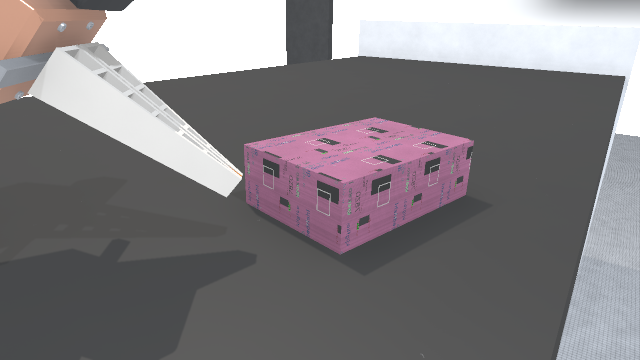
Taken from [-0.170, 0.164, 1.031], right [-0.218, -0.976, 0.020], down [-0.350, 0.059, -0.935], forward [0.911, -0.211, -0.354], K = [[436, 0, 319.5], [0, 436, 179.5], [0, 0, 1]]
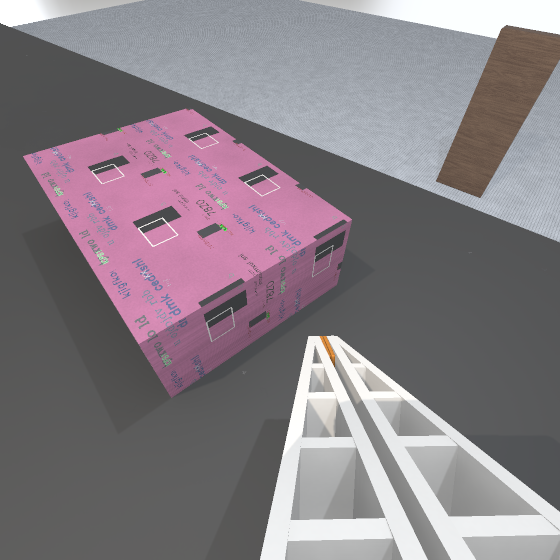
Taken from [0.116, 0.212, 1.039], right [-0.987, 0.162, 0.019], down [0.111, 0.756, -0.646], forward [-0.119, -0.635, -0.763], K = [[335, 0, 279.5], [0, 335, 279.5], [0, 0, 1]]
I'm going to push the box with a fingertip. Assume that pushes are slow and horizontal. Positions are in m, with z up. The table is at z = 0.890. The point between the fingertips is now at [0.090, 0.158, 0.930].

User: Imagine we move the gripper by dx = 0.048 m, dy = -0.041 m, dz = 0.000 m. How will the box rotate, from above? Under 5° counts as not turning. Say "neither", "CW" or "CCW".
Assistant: CW

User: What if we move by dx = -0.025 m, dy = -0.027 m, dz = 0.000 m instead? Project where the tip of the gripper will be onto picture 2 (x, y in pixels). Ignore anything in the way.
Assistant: [363, 289]

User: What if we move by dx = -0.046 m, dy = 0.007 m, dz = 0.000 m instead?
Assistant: [449, 356]

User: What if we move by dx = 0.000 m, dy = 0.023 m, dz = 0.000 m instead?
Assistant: [339, 422]
